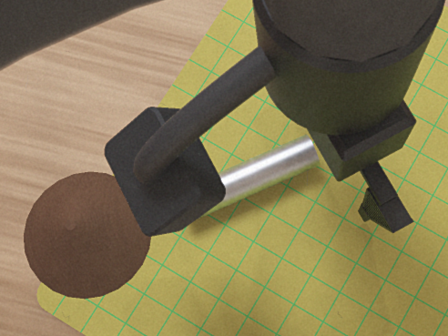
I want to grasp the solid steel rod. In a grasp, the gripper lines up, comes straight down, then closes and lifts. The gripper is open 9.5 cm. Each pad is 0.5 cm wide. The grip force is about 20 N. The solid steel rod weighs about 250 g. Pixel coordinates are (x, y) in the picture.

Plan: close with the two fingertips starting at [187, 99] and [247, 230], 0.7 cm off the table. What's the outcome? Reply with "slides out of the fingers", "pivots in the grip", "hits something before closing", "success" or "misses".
success
